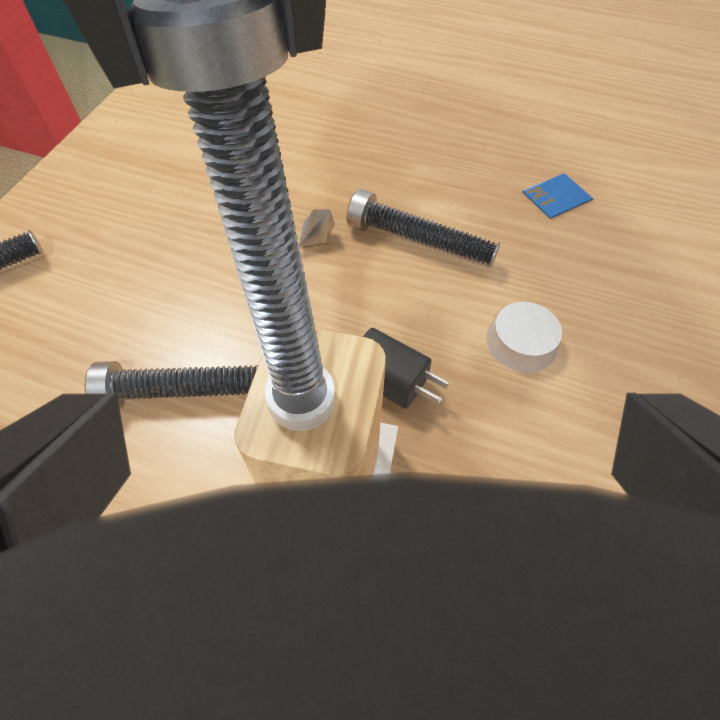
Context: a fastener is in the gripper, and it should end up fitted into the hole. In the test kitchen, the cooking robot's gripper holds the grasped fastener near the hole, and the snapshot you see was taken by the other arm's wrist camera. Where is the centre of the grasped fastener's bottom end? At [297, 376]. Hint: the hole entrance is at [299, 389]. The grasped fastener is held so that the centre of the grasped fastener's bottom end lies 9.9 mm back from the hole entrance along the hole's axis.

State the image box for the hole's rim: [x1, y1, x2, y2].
[272, 365, 327, 414]
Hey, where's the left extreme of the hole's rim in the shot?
[272, 394]
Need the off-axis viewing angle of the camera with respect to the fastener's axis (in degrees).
42.3°
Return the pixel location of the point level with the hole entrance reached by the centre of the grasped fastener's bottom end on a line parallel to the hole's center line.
[299, 389]
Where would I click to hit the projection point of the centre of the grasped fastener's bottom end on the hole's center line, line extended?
[297, 376]
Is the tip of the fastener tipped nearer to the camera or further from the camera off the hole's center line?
Nearer
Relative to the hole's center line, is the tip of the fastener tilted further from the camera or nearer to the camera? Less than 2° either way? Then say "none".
Nearer
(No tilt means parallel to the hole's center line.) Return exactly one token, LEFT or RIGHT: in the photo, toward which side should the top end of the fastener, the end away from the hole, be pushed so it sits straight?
RIGHT
